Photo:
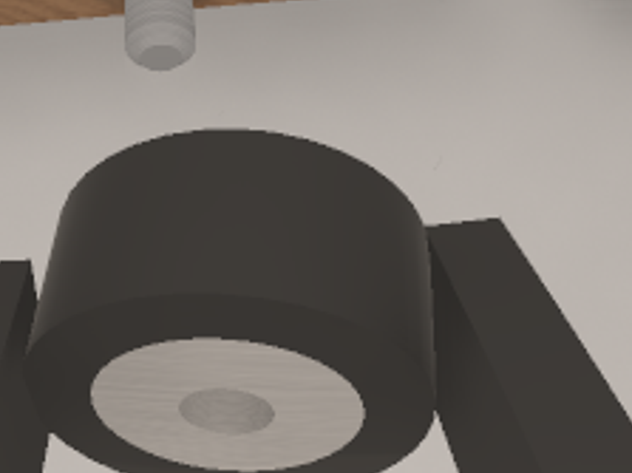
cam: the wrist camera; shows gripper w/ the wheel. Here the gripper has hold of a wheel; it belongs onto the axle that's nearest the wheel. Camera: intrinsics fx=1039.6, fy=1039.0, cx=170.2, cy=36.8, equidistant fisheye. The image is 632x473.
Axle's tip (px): (161, 58)
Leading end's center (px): (242, 252)
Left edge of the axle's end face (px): (139, 59)
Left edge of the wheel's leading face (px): (61, 242)
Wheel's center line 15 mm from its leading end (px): (229, 382)
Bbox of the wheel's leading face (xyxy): [59, 122, 428, 351]
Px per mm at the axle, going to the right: 9.0
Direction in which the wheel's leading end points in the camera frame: [0.12, -0.65, 0.75]
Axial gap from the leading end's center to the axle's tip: 24.2 mm
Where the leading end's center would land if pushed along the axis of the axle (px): (224, 61)
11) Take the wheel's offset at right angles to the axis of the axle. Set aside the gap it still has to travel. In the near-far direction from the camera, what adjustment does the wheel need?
Move it nearer the camera.
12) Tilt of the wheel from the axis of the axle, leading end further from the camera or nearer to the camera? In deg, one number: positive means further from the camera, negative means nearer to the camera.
10
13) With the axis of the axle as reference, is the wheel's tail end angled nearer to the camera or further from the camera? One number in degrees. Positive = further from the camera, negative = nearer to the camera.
-10
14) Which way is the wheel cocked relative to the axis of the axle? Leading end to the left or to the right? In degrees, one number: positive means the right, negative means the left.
9
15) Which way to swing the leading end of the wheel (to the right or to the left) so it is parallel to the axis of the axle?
Left
